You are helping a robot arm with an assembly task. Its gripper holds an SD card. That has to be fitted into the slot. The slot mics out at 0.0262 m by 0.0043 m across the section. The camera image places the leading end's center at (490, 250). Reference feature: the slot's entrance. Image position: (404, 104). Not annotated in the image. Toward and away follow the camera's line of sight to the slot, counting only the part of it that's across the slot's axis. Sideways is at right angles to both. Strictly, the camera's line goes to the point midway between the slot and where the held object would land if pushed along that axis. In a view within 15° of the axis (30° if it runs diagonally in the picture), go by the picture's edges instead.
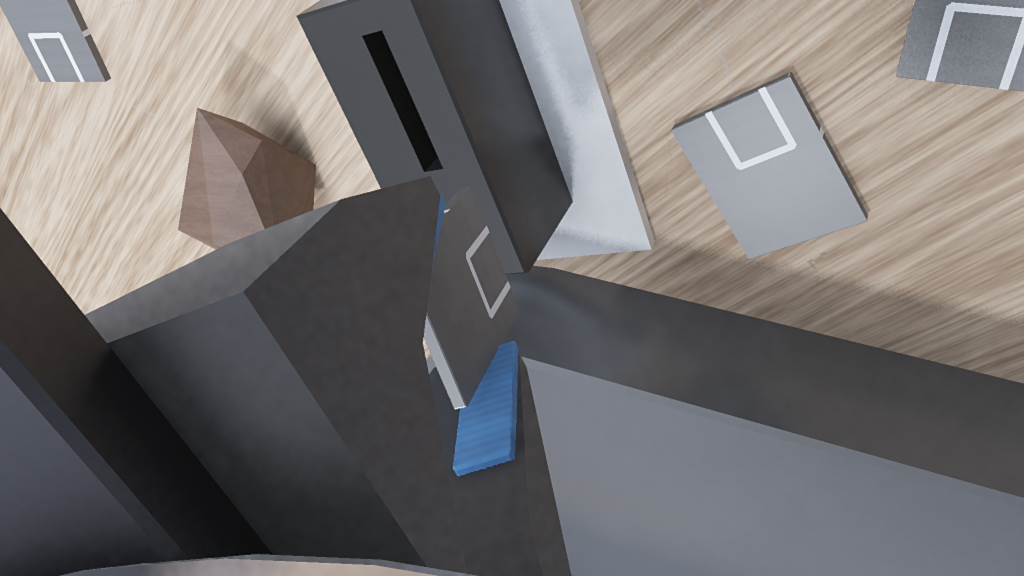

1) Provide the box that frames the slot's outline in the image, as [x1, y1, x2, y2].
[361, 30, 443, 172]

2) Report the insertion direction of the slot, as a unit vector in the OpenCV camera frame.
[0.38, -0.59, 0.71]

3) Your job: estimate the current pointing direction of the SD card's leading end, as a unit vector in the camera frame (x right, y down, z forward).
[0.25, -0.42, 0.87]

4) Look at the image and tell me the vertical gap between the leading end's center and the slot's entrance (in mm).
9.2

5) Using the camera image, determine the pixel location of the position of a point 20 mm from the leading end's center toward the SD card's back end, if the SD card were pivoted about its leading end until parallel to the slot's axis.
(440, 322)

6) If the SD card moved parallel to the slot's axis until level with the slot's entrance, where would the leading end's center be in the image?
(510, 221)

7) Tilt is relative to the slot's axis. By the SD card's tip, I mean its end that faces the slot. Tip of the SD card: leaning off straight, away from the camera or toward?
Away

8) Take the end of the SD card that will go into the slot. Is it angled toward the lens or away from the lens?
Away from the lens

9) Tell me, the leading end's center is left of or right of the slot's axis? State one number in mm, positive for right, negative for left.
+27.6

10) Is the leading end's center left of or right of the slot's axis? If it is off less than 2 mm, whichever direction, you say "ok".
Right

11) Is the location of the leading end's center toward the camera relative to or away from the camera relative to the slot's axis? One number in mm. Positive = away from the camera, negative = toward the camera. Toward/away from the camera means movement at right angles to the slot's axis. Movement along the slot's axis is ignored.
+4.1

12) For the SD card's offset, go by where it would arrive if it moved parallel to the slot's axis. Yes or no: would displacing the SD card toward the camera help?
Yes

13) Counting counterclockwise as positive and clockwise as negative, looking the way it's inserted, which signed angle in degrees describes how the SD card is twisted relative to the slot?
2.9°
